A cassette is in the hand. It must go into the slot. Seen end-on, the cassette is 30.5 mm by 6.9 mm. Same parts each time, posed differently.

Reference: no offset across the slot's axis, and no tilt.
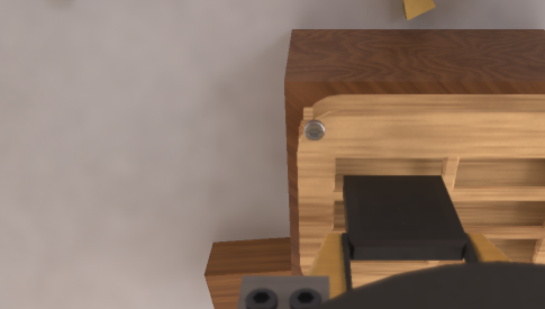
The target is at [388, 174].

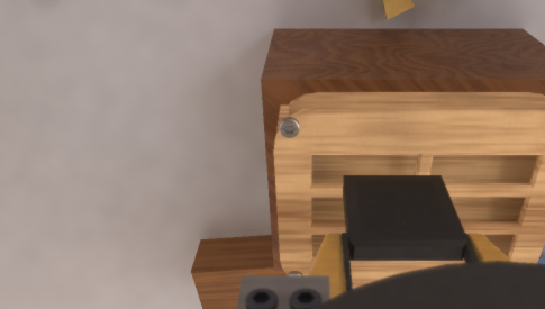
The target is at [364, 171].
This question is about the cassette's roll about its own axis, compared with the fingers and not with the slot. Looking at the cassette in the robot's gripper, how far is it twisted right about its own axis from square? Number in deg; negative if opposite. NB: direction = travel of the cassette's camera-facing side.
0
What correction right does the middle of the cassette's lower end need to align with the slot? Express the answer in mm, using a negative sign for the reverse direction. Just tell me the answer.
-7.6
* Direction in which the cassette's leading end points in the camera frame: [0.00, -0.61, 0.79]

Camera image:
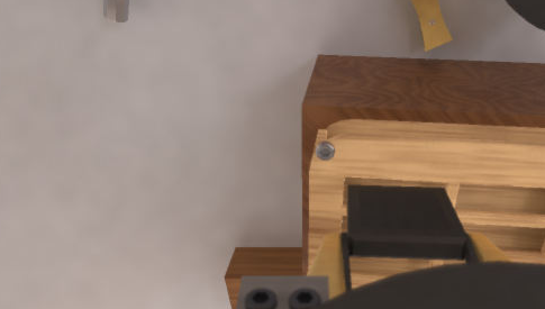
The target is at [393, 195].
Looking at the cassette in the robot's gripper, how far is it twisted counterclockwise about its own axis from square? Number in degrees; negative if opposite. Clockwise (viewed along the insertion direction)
-1
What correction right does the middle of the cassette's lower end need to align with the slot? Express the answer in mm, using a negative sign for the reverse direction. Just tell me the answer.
-0.5
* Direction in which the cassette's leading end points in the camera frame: [0.05, -0.49, 0.87]

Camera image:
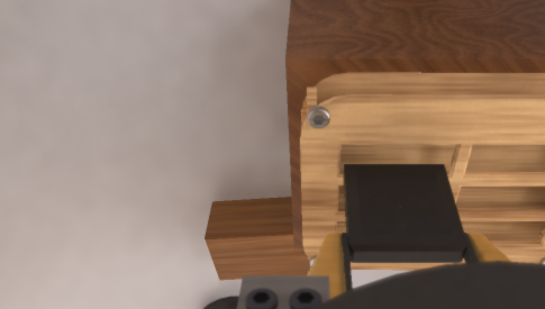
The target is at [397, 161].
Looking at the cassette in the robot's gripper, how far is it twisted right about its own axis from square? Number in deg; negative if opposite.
0
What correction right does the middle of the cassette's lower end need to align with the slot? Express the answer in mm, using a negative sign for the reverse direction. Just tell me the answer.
+1.9
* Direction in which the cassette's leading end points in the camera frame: [0.00, -0.73, 0.68]

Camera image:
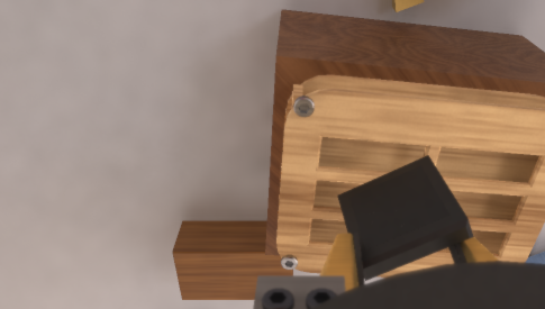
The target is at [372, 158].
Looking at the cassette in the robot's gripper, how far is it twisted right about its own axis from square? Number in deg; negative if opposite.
-24
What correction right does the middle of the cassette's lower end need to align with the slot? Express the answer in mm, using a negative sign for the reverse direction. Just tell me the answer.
-1.9
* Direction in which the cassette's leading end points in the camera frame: [-0.12, -0.62, 0.78]

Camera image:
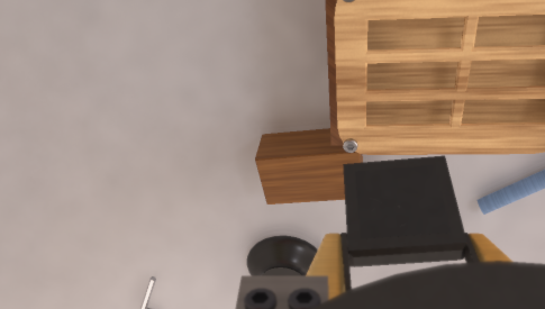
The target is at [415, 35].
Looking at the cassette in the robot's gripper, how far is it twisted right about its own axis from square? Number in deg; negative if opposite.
-6
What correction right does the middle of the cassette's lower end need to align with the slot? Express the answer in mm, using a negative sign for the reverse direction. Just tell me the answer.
+12.3
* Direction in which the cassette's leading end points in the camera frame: [0.00, -0.78, 0.63]

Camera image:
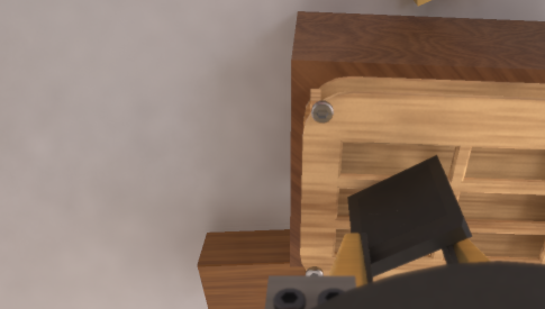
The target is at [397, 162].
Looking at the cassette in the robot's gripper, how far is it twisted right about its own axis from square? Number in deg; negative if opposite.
-30
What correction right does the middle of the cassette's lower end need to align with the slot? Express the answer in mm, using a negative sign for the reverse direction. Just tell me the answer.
+2.5
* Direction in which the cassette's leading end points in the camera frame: [0.00, -0.61, 0.79]

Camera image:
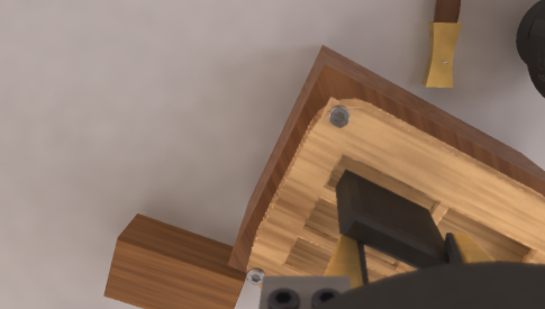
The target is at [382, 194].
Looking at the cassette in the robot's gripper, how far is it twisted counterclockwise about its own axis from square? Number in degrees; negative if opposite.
-27
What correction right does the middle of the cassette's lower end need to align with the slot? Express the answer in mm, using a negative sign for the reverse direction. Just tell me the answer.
+0.5
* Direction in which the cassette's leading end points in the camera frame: [0.00, -0.46, 0.89]
